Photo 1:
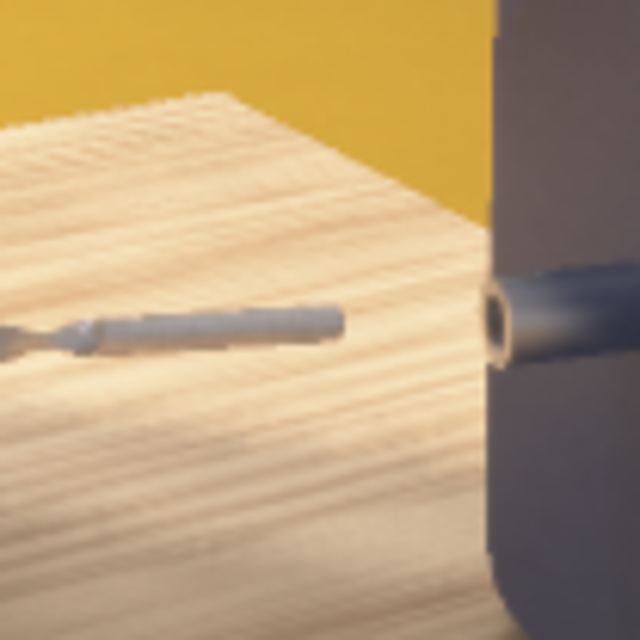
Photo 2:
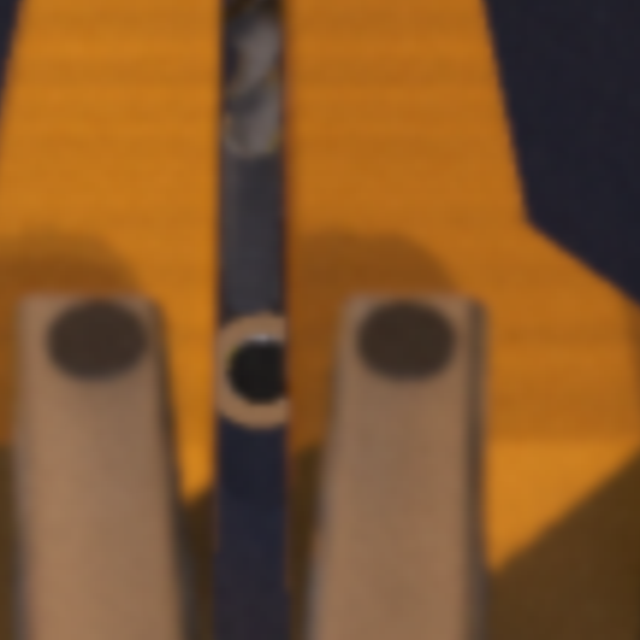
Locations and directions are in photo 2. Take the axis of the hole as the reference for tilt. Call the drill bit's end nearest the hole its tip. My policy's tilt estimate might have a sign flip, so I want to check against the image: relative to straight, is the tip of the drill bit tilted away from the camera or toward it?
The tip is tilted away from the camera.
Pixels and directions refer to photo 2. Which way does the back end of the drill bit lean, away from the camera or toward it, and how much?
Toward the camera, 2 degrees.
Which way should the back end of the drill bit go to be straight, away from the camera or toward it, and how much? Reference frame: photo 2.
Away from the camera, 2 degrees.
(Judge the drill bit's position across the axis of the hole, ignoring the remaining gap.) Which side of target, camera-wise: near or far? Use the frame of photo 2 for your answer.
Near.
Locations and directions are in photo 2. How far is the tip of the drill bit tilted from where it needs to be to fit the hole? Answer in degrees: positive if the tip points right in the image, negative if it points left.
-3°
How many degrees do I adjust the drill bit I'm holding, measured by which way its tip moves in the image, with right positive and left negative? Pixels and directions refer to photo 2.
3°
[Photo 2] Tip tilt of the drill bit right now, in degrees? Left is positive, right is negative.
+3°
